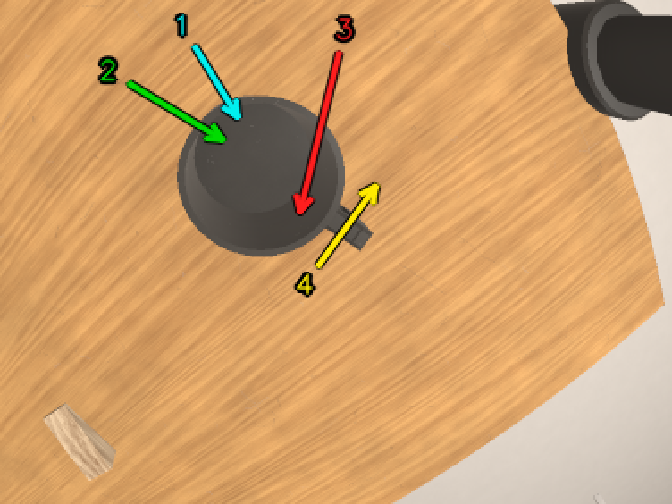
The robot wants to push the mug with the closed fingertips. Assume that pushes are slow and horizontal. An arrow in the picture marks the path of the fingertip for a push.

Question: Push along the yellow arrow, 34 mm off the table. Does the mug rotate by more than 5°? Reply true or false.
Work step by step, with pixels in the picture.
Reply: The push goes from (318, 265) to (375, 186).
In the picture, it goes mostly up.
The center of mass is at (265, 170).
The push's line passes right of the center of mass.
Pushing up, right of the center of mass, turns it counterclockwise.
Answer: true
